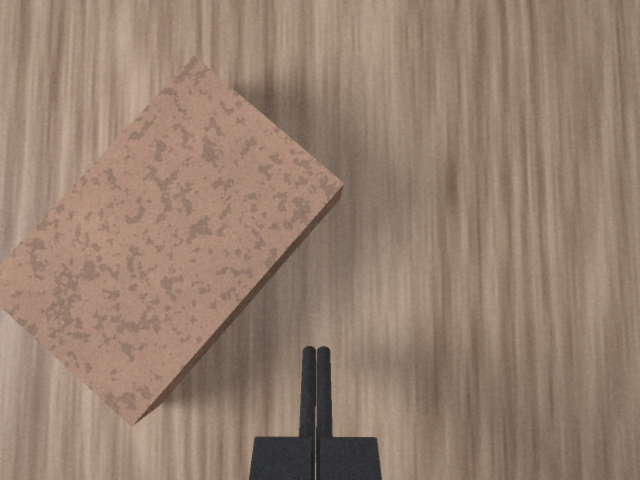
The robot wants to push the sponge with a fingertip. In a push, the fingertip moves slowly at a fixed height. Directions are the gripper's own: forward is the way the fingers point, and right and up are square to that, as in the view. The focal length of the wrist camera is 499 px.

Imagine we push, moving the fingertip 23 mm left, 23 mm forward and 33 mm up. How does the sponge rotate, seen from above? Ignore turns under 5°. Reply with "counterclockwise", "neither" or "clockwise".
counterclockwise
